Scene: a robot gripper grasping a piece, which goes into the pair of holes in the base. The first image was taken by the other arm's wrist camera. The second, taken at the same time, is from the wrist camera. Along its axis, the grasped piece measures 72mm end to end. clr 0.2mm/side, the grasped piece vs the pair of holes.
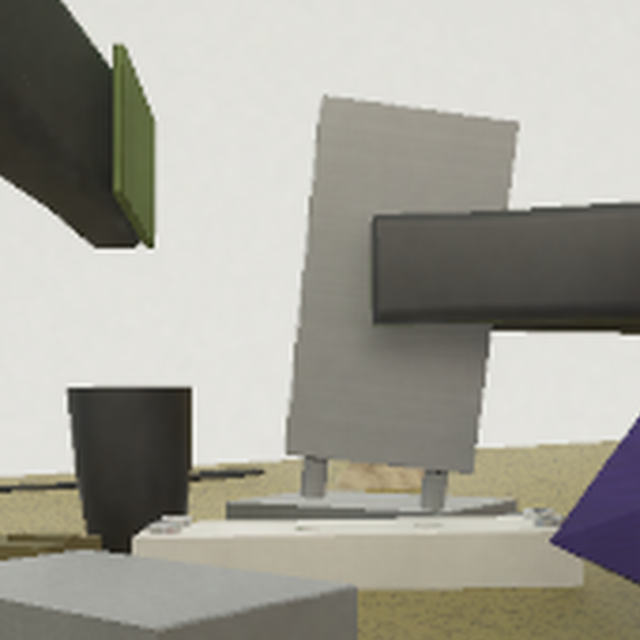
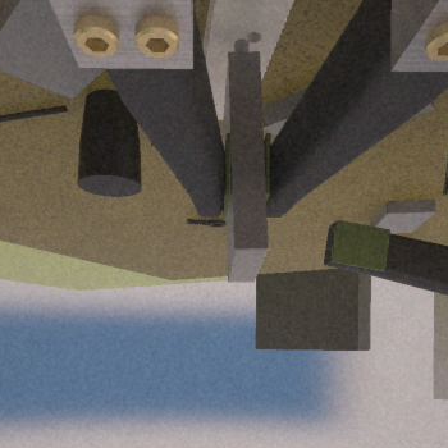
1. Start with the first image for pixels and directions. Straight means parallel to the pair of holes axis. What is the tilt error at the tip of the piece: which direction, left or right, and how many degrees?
Left, 8°

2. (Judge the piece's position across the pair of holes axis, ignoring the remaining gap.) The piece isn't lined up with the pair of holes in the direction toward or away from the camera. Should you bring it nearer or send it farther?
Nearer

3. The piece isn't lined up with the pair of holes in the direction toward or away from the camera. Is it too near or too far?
Too far
